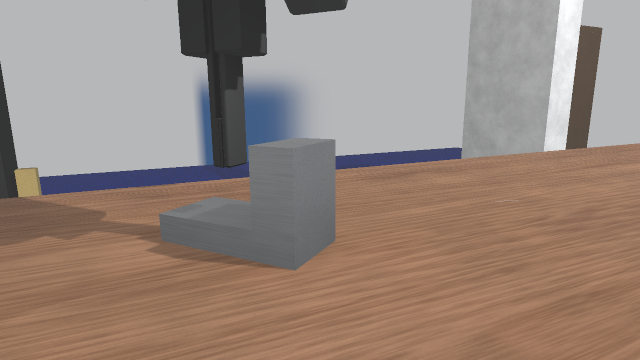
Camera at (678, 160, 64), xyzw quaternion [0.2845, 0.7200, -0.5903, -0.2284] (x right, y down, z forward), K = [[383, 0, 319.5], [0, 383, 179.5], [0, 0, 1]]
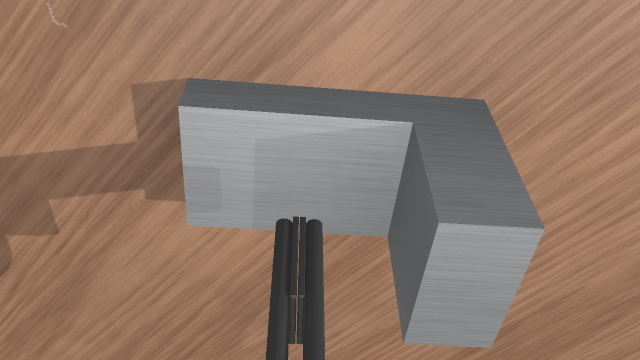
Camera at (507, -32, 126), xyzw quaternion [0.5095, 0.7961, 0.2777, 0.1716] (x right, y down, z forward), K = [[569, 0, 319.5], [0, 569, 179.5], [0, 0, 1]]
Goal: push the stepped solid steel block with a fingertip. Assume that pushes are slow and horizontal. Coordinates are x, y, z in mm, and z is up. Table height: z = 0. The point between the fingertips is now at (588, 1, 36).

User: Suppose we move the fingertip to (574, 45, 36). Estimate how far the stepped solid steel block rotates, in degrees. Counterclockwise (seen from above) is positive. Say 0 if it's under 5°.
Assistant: 0

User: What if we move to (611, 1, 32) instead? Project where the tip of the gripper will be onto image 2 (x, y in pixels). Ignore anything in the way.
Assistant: (261, 292)

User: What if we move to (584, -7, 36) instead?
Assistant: (273, 216)

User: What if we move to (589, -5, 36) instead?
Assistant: (271, 232)

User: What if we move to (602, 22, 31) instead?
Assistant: (354, 286)

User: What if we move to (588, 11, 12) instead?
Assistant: (336, 187)

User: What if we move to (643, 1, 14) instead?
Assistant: (228, 307)

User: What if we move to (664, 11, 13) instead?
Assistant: (236, 352)
